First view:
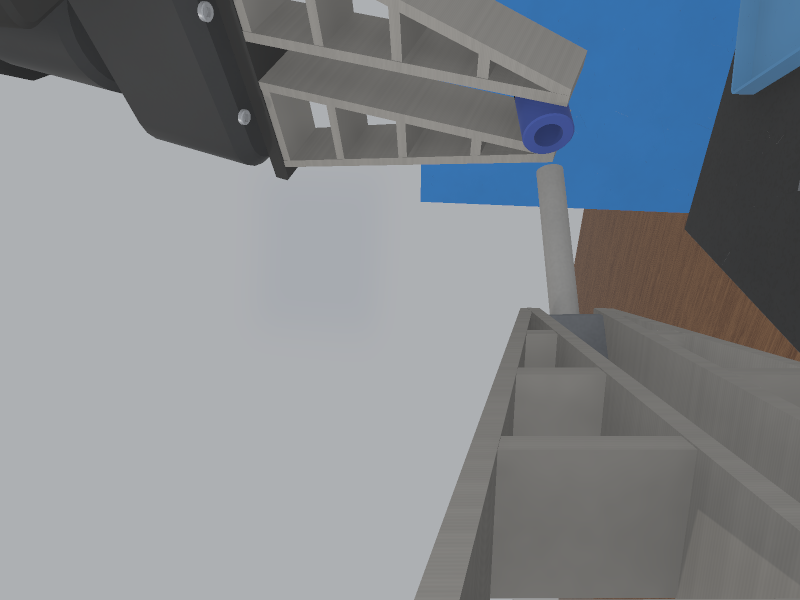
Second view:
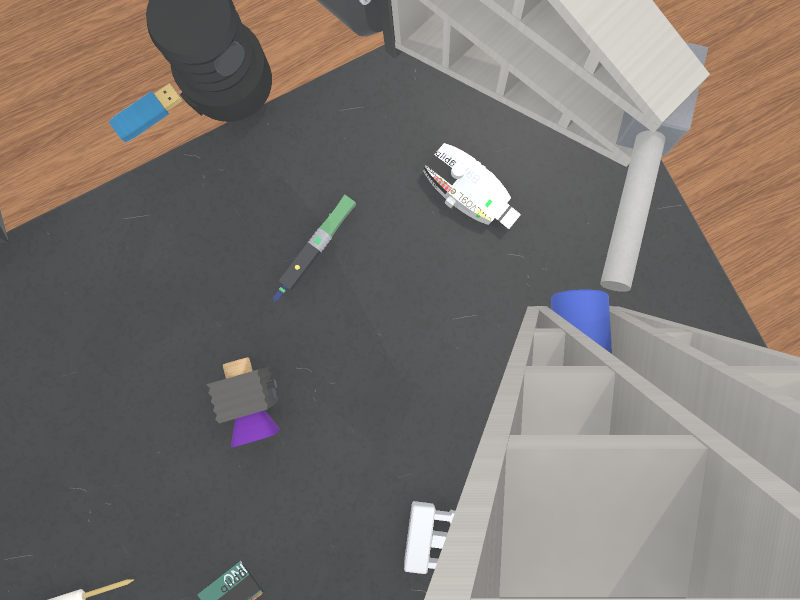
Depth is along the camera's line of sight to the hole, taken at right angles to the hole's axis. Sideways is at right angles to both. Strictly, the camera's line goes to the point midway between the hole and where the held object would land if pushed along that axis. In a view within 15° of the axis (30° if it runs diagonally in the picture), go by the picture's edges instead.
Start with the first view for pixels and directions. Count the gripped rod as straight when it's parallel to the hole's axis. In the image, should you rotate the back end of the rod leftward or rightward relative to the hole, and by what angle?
Rightward, 6°
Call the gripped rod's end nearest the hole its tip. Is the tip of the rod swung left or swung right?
It's swung right.
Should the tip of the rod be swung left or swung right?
It should be swung left.
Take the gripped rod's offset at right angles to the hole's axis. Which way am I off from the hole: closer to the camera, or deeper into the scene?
Deeper into the scene.
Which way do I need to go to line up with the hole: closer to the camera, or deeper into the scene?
Closer to the camera.
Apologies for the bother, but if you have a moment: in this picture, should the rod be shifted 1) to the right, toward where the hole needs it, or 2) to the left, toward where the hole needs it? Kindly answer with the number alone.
1
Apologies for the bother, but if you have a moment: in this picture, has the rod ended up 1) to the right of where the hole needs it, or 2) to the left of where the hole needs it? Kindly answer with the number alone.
2
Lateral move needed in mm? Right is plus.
1.6 mm
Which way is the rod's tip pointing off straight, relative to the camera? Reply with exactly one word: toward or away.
toward
